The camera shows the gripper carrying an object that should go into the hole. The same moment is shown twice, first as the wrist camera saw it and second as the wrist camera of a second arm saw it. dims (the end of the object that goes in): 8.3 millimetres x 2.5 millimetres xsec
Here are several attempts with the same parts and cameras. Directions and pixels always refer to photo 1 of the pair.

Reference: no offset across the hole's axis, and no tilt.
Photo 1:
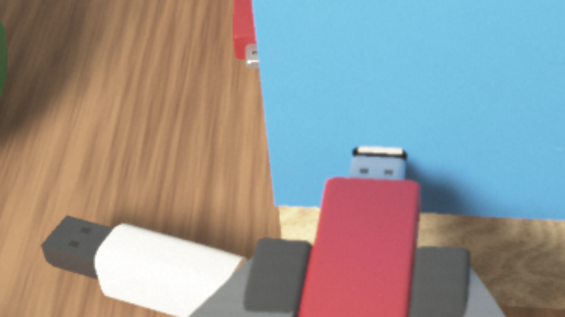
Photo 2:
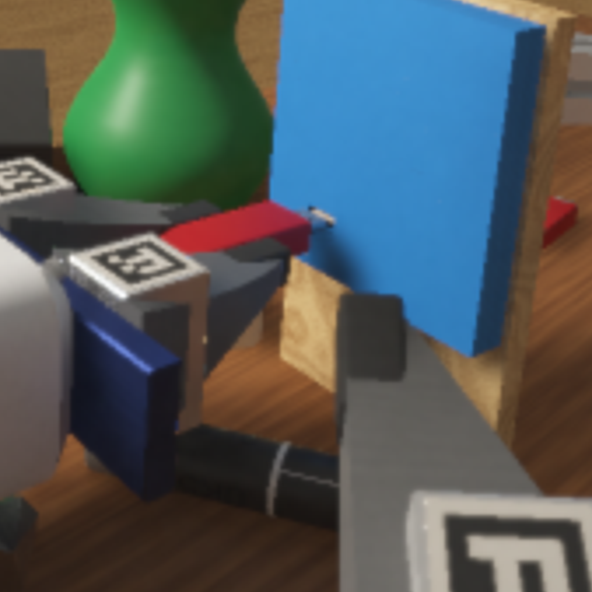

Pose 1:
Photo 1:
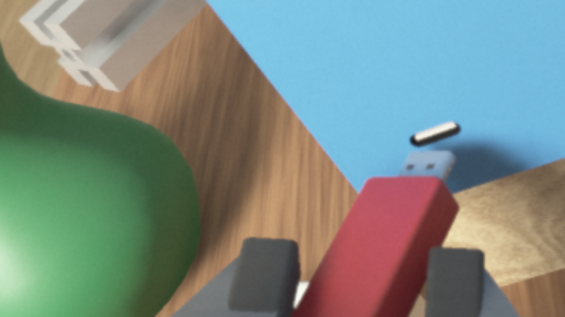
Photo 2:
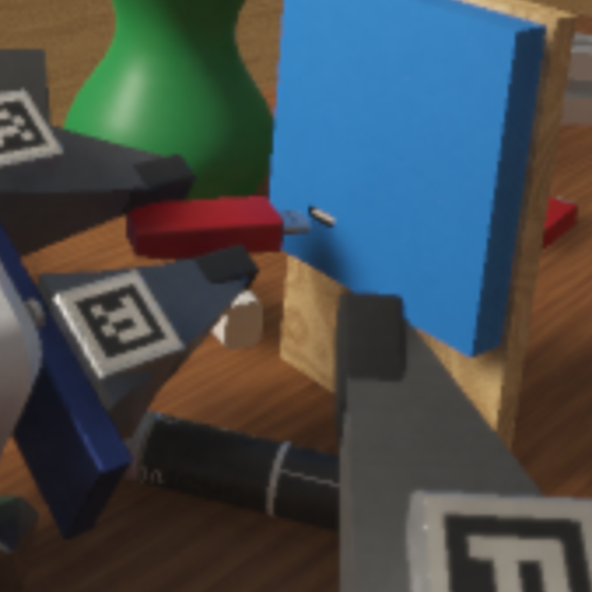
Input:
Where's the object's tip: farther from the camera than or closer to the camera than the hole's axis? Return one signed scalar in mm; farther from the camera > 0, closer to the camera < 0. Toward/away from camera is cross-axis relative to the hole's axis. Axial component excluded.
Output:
0.0
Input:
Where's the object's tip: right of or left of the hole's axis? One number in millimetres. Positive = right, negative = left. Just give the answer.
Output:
-0.1
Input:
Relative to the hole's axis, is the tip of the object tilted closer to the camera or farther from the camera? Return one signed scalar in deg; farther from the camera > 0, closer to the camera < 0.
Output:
-11
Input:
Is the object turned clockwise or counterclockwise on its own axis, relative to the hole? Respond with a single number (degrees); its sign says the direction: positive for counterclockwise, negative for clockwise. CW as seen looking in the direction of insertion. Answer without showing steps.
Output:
-1
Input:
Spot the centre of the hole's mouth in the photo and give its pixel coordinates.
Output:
[435, 134]
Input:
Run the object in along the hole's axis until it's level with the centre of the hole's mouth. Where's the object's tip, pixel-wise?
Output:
[434, 135]
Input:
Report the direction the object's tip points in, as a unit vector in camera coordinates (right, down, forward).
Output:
[0.36, -0.70, 0.62]

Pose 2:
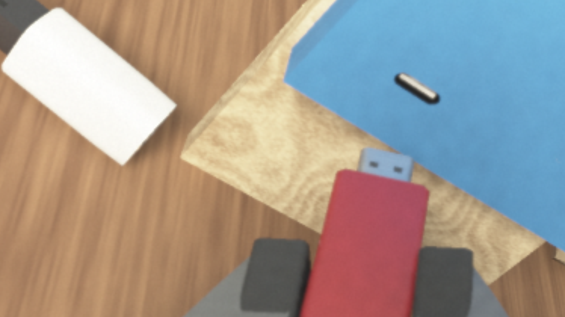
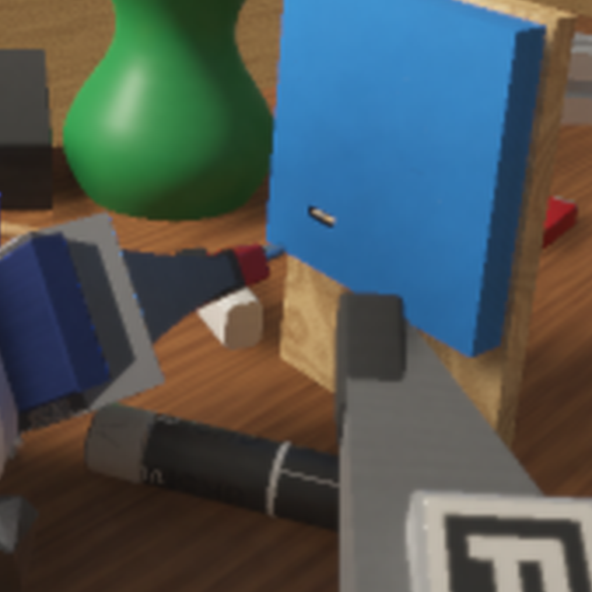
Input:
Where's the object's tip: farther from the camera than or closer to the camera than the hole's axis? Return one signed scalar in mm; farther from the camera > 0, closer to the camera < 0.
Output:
4.0
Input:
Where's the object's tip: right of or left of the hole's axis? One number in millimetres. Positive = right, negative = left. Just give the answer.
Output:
-3.4
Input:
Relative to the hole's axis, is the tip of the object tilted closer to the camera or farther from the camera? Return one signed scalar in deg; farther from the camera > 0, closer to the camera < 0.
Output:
-5
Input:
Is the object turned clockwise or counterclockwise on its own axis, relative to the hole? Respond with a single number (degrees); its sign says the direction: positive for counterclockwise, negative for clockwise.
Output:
27
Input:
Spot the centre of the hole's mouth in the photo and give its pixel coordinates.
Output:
[417, 89]
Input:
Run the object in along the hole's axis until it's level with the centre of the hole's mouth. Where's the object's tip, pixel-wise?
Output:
[394, 105]
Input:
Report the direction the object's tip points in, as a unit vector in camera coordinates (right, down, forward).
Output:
[0.08, -0.68, 0.73]
